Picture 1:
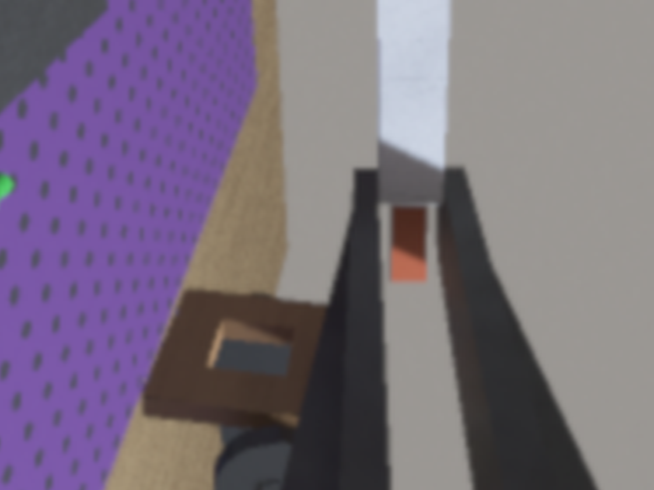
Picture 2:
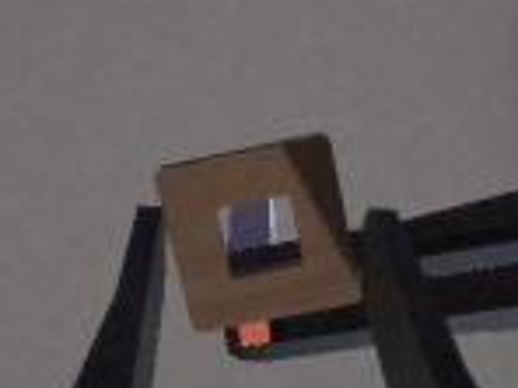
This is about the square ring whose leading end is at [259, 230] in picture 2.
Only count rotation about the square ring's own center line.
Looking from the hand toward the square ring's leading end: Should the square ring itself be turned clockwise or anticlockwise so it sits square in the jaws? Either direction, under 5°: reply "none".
Clockwise
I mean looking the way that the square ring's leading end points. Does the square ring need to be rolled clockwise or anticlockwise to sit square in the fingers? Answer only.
Clockwise
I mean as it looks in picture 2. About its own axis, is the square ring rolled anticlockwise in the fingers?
Yes
